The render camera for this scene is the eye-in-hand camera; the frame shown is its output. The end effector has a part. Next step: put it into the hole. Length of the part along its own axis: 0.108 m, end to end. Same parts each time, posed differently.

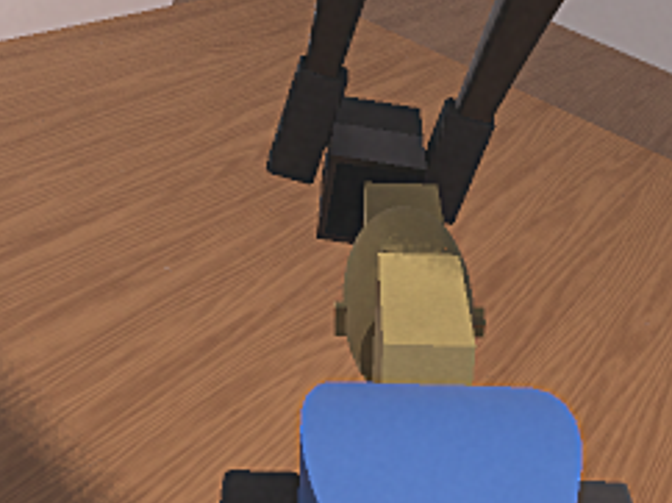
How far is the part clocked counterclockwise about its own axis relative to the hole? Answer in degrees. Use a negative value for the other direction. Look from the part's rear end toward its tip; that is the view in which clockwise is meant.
8

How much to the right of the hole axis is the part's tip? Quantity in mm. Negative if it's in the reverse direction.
6

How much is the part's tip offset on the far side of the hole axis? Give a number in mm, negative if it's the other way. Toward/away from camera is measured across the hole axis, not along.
1

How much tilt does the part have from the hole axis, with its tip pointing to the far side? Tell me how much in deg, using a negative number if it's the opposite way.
-1
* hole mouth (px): (370, 204)
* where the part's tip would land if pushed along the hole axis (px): (398, 209)

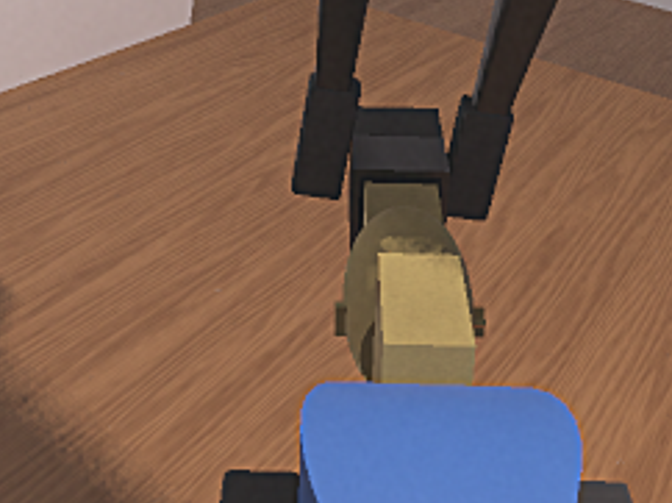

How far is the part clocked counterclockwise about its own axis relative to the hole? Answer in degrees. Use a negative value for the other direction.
0

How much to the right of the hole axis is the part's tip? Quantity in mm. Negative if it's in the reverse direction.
0

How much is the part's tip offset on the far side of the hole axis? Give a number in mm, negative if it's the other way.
0

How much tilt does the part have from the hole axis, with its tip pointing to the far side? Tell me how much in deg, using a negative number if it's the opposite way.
0
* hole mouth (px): (398, 213)
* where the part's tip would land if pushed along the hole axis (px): (398, 213)

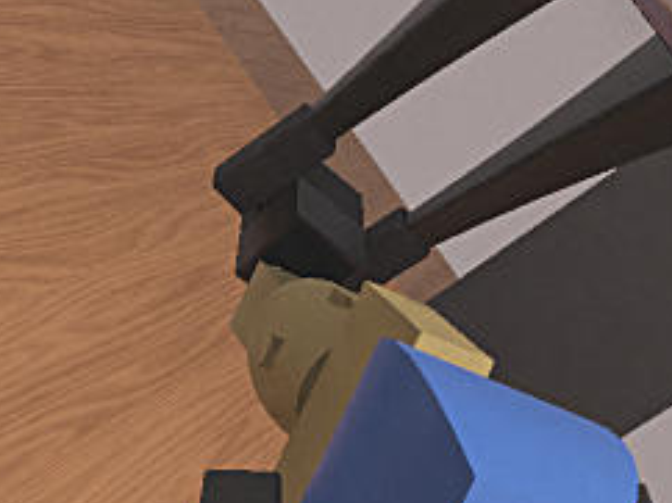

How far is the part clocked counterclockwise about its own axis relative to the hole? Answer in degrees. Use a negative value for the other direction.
13

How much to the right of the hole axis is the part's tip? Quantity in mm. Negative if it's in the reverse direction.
-5

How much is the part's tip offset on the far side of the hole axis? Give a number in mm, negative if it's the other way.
5

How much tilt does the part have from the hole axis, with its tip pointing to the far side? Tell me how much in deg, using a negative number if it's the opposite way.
15
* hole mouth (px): (300, 271)
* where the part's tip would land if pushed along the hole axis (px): (275, 293)

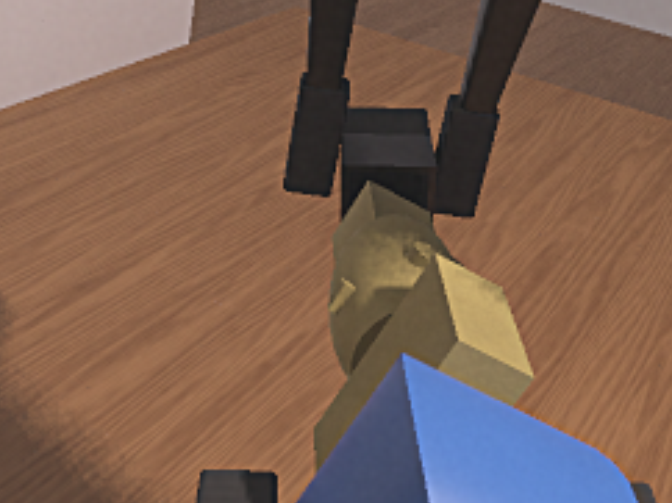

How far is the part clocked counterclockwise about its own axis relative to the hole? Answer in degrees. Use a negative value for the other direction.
-29

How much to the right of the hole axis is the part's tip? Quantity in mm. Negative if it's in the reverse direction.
-2
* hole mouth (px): (387, 208)
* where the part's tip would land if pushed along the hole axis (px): (379, 208)

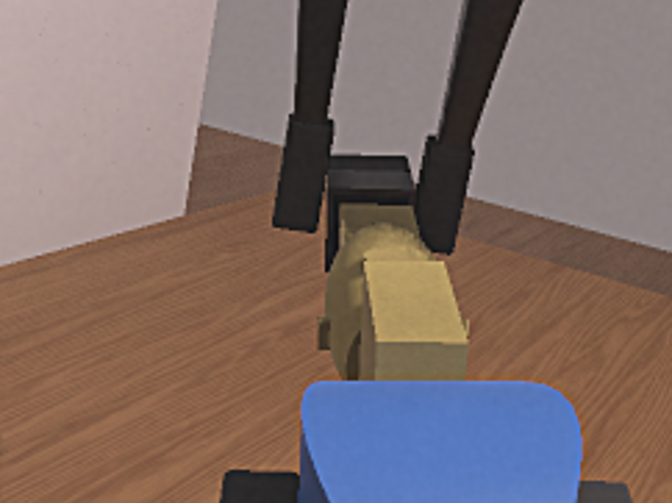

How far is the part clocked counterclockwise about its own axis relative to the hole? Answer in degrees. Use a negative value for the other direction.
0

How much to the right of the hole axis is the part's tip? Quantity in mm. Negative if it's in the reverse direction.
1

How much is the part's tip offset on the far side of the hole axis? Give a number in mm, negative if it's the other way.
-4

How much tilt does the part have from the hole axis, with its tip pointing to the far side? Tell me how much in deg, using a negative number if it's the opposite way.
-9
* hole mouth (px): (369, 231)
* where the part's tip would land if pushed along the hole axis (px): (371, 212)

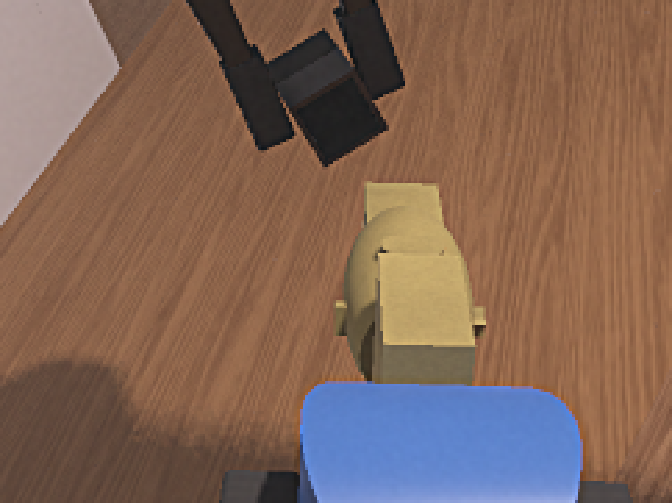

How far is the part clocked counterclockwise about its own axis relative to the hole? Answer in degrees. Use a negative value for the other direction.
-30

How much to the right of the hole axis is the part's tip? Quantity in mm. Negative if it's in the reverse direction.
-3

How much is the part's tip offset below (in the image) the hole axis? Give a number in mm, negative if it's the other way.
-5

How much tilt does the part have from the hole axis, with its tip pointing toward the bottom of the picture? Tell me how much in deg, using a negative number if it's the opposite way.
-1
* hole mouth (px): (339, 119)
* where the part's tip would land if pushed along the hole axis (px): (327, 102)

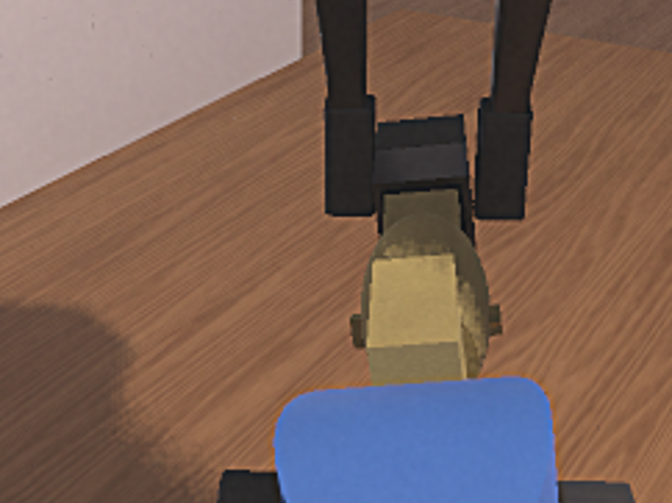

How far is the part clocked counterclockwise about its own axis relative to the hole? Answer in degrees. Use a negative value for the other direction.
0

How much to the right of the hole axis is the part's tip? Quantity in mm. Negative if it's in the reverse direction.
0

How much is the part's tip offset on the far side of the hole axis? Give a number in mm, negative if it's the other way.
0

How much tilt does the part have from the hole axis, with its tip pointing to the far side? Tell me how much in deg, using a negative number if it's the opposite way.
0
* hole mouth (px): (425, 223)
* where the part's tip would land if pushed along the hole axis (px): (424, 222)

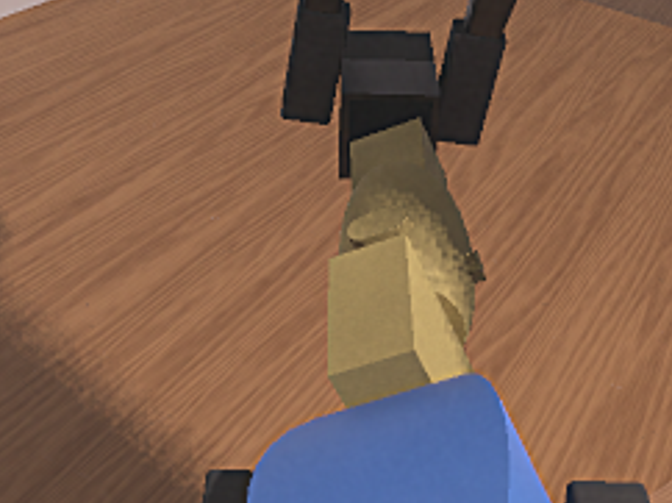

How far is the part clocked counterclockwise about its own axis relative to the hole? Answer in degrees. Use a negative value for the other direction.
25

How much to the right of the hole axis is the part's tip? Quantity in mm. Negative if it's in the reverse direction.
1

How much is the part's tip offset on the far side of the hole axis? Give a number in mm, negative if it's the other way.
2

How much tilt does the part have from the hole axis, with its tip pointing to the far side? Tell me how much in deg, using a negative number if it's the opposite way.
-6
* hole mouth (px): (389, 138)
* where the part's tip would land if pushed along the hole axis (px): (397, 144)
